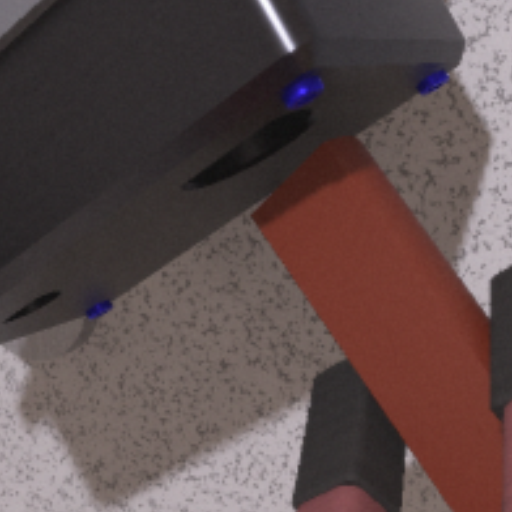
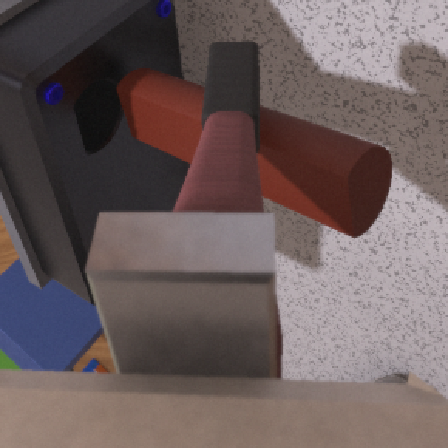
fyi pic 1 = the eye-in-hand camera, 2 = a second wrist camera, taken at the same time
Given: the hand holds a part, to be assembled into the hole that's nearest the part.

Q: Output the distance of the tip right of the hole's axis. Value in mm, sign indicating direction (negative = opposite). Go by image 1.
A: 3.8
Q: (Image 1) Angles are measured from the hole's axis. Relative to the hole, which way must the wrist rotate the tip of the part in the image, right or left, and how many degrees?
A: Right, 5 degrees
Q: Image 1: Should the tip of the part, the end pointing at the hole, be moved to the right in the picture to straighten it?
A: Yes
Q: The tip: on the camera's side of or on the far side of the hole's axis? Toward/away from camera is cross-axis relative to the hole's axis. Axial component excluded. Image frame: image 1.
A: far side
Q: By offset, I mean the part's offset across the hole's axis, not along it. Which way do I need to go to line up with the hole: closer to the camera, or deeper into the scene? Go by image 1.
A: Closer to the camera.
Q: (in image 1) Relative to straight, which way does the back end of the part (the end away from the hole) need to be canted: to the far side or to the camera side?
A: Far side
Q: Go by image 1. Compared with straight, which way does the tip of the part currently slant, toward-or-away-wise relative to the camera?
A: Away from the camera
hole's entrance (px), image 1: (250,150)
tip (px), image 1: (306,179)
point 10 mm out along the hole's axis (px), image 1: (296,231)
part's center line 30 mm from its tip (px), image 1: (458,395)
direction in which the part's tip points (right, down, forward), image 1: [-0.56, -0.80, 0.21]
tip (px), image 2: (139,102)
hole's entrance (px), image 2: (97,117)
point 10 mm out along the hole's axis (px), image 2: (133,133)
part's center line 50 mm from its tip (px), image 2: (338,181)
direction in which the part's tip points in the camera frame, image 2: [-0.69, -0.26, 0.68]
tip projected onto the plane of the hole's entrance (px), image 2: (123,95)
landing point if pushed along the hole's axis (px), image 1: (286,144)
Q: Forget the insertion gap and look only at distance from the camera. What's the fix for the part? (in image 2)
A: Move it toward the camera.
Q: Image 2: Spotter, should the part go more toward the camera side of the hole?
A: Yes
